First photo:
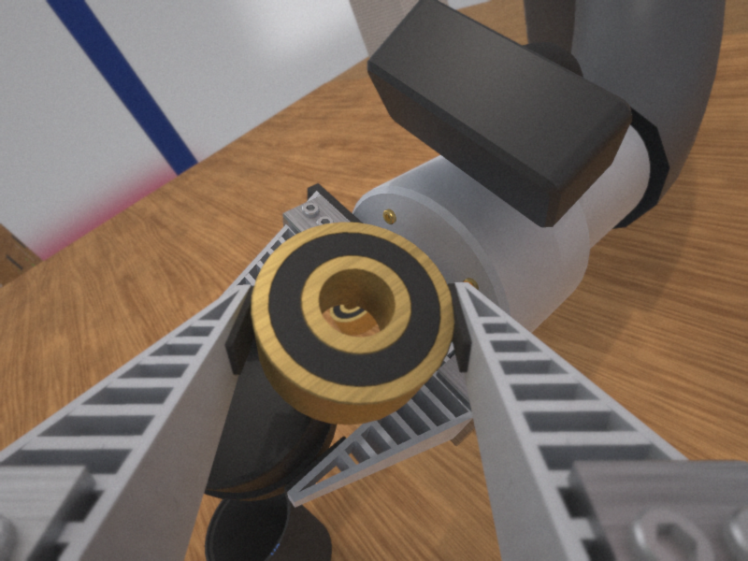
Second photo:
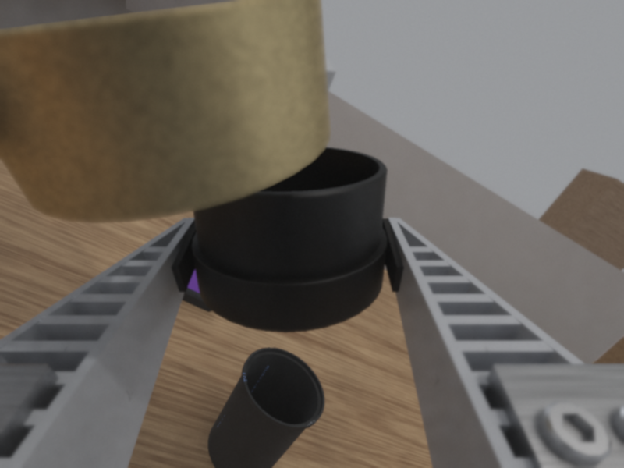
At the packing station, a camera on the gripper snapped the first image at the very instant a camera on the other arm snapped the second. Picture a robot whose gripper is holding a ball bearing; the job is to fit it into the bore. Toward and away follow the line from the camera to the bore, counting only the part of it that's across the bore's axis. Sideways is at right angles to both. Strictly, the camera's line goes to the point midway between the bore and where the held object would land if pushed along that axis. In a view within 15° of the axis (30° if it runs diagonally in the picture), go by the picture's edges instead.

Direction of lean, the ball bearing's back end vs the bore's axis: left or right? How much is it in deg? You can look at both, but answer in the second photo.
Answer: Left, 7.3°
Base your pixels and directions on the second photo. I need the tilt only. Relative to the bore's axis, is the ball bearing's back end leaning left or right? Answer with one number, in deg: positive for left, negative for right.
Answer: +7.3
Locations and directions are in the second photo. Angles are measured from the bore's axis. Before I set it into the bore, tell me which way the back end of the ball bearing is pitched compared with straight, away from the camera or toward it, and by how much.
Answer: Toward the camera by 8.3°
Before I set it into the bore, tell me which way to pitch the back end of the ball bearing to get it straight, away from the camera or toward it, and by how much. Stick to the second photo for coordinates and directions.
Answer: Away from the camera by 8.3°
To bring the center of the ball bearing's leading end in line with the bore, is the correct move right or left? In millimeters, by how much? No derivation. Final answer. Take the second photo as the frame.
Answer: Right, 16 mm
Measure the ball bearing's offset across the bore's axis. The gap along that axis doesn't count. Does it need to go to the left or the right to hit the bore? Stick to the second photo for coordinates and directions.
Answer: right
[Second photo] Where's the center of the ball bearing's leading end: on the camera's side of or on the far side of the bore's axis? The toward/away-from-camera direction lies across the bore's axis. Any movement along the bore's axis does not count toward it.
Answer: Camera's side
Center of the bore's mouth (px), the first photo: (229, 385)
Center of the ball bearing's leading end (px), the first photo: (347, 334)
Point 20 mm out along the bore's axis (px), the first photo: (194, 356)
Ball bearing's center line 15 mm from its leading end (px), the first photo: (357, 301)
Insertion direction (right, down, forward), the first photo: [0.01, 0.49, 0.87]
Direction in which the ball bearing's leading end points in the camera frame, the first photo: [-0.18, 0.52, 0.84]
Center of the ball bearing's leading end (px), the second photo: (190, 146)
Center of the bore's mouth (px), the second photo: (288, 163)
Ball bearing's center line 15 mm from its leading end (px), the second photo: (150, 16)
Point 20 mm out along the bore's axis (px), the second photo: (285, 60)
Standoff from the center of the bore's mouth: 9 mm
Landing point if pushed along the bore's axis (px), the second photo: (199, 206)
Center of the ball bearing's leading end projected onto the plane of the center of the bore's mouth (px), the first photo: (350, 348)
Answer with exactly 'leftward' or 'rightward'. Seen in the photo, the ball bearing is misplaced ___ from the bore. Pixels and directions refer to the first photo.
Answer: rightward
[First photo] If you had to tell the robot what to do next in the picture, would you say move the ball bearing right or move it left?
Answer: I'd say move it left.
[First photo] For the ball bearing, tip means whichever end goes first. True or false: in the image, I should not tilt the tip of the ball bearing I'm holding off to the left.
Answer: True
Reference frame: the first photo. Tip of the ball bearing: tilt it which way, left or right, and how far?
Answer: 10.0° to the right
